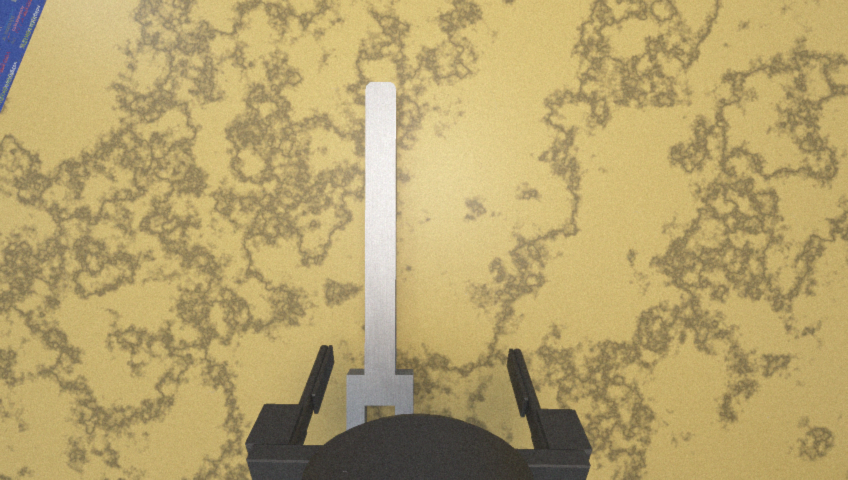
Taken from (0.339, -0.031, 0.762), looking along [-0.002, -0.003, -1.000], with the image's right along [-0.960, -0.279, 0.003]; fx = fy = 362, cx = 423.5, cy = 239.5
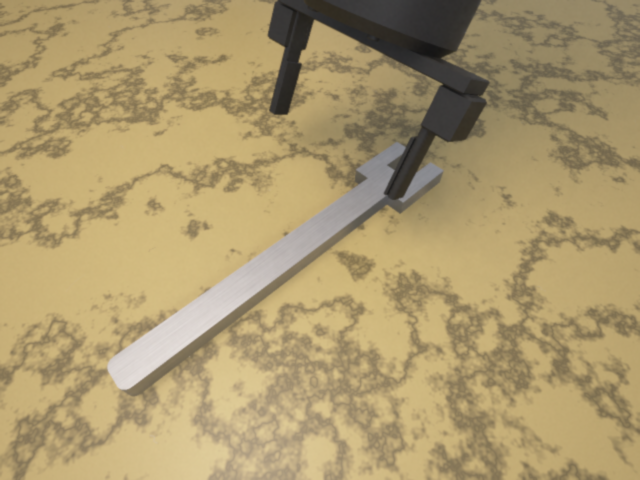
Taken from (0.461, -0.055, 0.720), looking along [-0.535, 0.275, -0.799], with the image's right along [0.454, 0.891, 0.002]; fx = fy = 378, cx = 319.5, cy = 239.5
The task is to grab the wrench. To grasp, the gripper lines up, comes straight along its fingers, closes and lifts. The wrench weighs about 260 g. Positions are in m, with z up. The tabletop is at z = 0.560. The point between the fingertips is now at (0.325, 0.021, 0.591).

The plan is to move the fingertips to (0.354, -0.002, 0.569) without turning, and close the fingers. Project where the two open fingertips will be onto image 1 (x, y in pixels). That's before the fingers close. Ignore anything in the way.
(303, 282) and (457, 285)

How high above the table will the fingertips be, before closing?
0.009 m

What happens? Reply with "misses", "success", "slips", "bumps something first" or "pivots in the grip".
success
